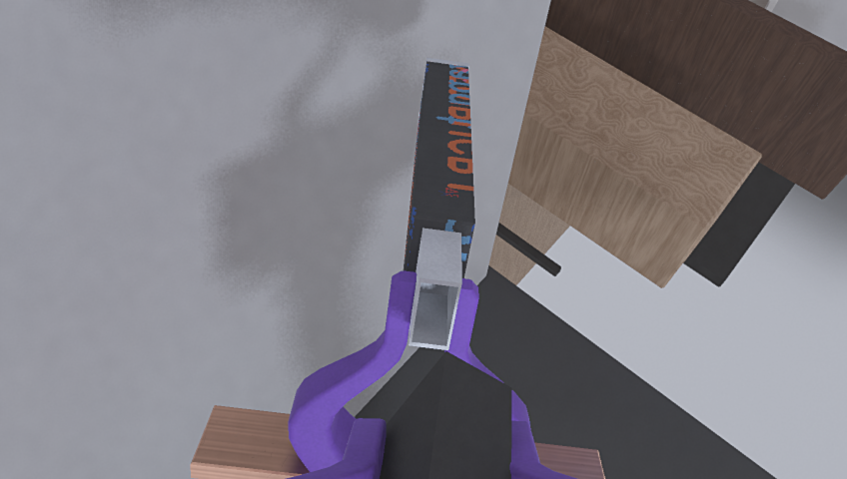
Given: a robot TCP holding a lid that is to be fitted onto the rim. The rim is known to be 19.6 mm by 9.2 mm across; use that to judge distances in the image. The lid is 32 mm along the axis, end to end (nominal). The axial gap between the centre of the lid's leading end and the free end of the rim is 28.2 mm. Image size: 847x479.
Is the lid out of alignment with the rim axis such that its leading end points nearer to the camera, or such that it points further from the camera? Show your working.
If it were straight, the lid would be seen about 47° from end-on
It's seen about 42° from end-on
Its back end leans 47 - 42 = 5° nearer to the camera, so its leading end points further from the camera
Answer: further

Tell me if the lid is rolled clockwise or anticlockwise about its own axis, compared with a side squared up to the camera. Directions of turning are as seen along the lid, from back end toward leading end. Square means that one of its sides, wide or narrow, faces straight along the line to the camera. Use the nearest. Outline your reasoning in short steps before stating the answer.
Across its leading end, its midline runs from (411,392) to (475,427)
Square to the camera, that would run from (406,404) to (481,415)
So it's rolled about 26° clockwise
Answer: clockwise

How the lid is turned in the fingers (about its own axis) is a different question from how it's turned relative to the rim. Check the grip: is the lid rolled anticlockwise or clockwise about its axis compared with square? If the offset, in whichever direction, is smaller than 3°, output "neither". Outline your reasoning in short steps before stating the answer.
Across its leading end, its midline runs from (411,392) to (475,427)
Square in the fingers, that would run from (406,407) to (481,412)
So it's rolled about 32° clockwise
Answer: clockwise

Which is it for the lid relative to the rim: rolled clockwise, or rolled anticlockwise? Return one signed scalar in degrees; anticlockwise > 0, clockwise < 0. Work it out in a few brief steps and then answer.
Across its leading end, its midline runs from (411,392) to (475,427)
Matched to the rim, that would run from (406,403) to (480,416)
So it's rolled about 23° clockwise
Answer: -23

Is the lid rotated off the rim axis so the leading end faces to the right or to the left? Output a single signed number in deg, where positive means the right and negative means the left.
4

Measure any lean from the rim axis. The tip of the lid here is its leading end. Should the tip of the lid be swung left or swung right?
It should be swung left.

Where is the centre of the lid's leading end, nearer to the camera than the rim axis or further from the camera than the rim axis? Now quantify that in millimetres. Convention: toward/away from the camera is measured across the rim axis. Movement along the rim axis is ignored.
0.6 mm nearer
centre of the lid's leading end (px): (443,409)
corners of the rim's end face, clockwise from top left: (419,277), (461,283), (448,350), (408,345)
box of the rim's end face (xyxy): [408, 277, 461, 350]
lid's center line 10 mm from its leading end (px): (438,448)
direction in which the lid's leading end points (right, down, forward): [0.11, -0.48, 0.87]
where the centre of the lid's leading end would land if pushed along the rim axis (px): (445,313)
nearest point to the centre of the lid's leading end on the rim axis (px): (430,411)
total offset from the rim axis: 2.5 mm
